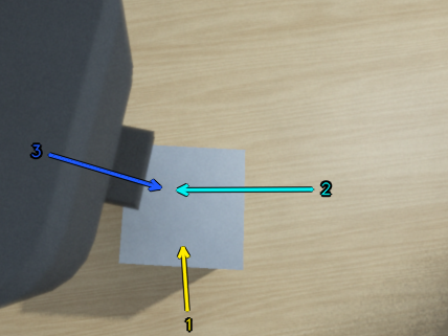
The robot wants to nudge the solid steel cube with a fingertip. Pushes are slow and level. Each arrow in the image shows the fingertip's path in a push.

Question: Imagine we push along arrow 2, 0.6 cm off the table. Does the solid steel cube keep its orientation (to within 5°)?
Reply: No.

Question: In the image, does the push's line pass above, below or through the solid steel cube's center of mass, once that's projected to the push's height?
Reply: Above it

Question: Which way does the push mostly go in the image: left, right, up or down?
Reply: left

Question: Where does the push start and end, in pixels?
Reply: From (311, 189) to (178, 190)
